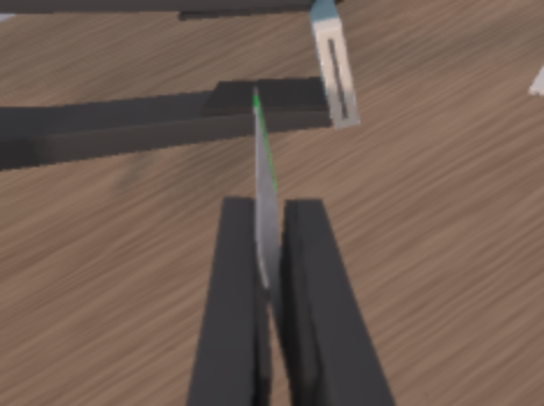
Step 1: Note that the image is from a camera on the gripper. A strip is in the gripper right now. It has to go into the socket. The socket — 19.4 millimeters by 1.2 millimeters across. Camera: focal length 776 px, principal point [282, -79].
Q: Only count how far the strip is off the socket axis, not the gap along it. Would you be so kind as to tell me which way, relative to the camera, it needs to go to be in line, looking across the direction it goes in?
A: Toward the camera
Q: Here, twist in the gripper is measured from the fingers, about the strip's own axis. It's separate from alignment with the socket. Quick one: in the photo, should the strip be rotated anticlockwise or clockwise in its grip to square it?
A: It should be rotated clockwise in its grip.
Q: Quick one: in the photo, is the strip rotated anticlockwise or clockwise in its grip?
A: It's rotated anticlockwise in its grip.
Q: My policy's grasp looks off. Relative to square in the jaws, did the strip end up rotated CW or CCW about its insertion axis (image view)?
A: CCW
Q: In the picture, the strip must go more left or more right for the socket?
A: More right
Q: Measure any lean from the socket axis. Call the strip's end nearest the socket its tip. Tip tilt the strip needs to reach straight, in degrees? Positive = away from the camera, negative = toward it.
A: -7°
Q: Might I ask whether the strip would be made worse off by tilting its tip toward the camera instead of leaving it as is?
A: No
